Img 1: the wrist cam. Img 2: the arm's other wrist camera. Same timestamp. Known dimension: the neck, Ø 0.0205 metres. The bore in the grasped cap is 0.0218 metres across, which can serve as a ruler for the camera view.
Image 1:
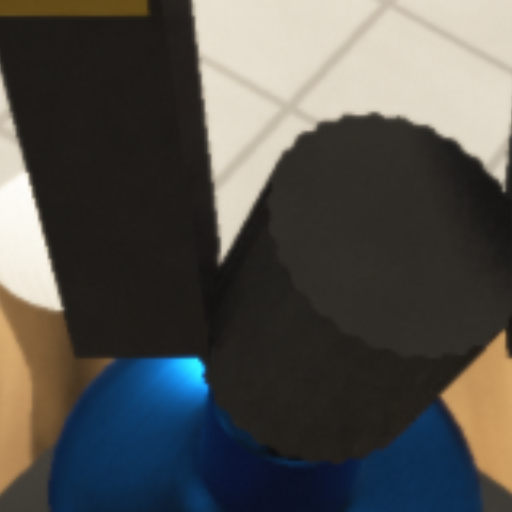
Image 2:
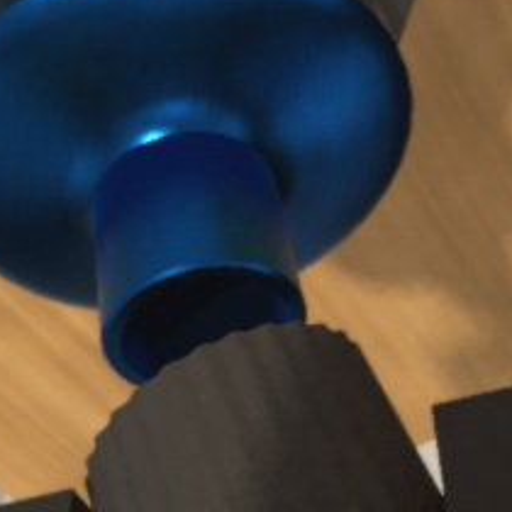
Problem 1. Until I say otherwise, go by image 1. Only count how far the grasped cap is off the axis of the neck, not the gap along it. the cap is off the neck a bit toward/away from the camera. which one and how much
toward, 0.8 mm
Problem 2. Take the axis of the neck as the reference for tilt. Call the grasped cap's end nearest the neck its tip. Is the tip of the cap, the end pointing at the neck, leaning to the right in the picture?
No
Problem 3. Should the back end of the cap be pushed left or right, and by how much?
Left, 12°
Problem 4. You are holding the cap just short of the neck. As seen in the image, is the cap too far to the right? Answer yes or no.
Yes
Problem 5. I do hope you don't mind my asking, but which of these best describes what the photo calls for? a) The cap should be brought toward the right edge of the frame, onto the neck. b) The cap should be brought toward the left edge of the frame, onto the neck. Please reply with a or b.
b
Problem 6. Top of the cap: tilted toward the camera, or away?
Toward
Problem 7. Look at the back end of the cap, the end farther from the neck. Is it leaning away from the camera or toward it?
Toward it
